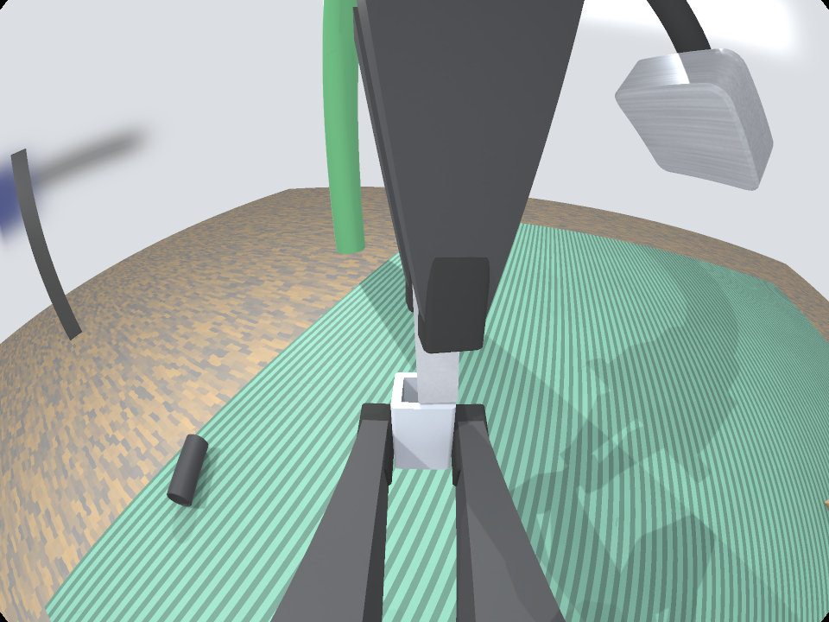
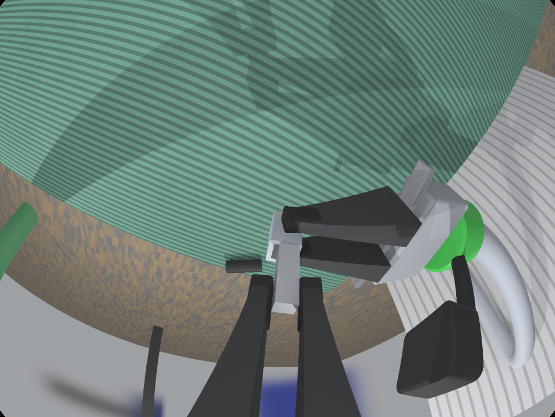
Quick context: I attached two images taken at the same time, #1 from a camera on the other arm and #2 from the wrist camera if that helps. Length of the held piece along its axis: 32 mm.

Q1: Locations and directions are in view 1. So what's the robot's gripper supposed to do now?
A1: Swing the held piece's rear end 2° right, pivoting on its tip. Move the held piece 0.4 cm left and 0.2 cm to the far side. Then push it straight in.
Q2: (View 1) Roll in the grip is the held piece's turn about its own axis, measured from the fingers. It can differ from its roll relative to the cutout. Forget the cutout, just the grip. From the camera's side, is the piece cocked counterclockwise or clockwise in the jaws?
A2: clockwise
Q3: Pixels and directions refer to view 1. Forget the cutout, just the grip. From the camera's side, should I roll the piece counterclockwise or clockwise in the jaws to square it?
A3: counterclockwise
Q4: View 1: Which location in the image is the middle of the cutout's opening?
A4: (423, 389)
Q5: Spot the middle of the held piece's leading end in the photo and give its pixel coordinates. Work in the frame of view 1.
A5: (437, 391)
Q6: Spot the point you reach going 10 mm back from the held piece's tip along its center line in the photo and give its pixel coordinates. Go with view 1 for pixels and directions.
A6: (436, 358)
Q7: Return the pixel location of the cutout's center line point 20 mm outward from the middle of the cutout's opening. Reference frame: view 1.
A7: (424, 321)
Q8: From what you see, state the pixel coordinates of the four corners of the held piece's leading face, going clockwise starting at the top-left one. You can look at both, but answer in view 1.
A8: (418, 380), (454, 379), (457, 401), (418, 403)
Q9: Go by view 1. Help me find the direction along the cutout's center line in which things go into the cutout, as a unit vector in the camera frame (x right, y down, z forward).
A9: [0.01, 0.92, 0.38]
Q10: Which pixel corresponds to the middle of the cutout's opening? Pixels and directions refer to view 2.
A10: (283, 253)
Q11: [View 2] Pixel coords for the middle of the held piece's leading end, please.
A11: (287, 250)
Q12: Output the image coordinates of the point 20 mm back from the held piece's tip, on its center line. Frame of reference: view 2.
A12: (286, 283)
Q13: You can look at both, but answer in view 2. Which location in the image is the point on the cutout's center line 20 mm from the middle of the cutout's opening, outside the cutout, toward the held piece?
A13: (280, 285)
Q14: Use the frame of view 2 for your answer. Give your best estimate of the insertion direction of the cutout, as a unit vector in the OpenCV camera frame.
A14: [0.07, -0.59, 0.81]
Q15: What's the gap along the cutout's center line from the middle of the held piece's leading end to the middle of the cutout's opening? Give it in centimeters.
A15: 0.1 cm
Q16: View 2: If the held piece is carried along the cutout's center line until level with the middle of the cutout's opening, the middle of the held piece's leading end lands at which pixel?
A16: (287, 249)
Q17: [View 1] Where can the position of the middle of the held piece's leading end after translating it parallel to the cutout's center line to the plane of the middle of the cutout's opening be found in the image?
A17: (437, 393)
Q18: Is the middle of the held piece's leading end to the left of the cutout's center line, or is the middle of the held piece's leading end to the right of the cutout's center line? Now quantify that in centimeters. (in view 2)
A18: 0.2 cm right
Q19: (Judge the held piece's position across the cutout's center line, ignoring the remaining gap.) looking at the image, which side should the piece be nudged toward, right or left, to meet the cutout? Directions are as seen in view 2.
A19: left
